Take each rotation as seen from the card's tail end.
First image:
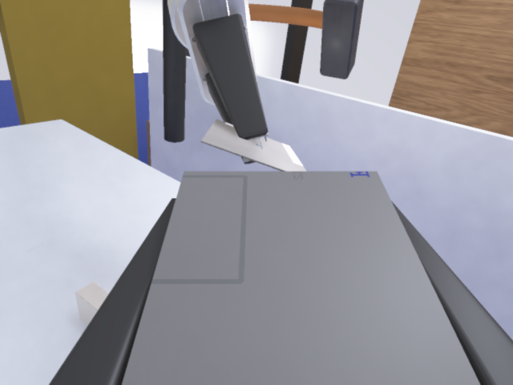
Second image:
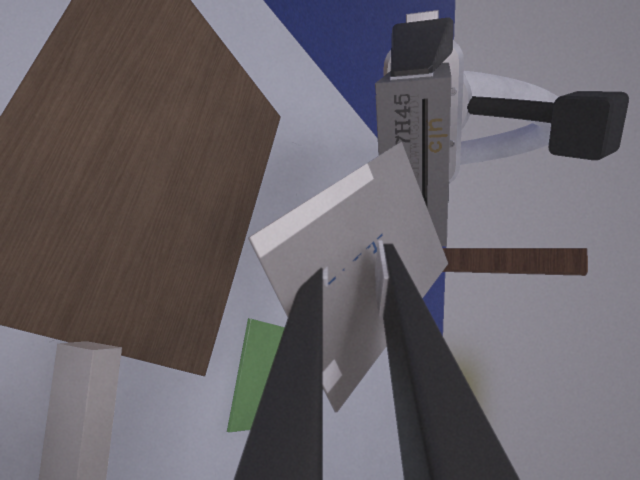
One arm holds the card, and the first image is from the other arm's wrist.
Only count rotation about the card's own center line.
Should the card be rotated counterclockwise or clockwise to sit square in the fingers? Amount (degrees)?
29 degrees clockwise
